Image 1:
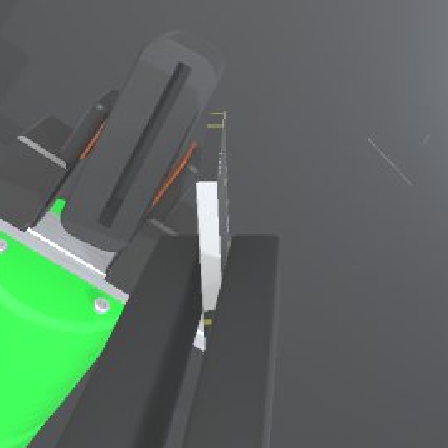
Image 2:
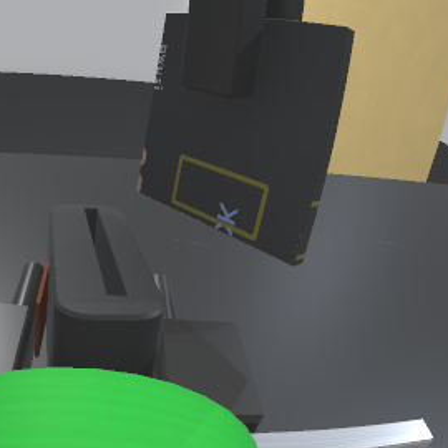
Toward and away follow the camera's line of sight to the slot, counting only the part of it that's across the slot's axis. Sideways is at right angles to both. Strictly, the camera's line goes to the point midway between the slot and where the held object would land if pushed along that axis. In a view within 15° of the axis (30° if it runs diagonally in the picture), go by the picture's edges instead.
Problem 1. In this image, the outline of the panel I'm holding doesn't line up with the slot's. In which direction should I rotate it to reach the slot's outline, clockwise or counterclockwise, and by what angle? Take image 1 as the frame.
Clockwise, 29°.
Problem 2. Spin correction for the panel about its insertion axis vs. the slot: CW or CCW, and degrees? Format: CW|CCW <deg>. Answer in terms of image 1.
CW 29
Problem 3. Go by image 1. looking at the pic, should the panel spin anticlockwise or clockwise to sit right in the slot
clockwise
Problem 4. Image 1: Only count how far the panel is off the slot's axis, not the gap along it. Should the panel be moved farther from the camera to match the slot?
No
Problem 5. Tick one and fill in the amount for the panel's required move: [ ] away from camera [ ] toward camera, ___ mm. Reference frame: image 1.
Toward camera, 2.4 mm
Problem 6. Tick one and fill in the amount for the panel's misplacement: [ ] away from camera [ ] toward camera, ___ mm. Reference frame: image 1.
Away from camera, 2.4 mm
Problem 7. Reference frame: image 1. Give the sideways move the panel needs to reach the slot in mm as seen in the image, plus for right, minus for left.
-24.7 mm
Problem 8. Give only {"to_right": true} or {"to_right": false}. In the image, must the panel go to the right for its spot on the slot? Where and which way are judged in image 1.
{"to_right": false}
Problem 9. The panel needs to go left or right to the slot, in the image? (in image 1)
Left
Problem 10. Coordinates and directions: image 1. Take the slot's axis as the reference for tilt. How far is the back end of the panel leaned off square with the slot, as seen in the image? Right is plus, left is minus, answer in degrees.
4°
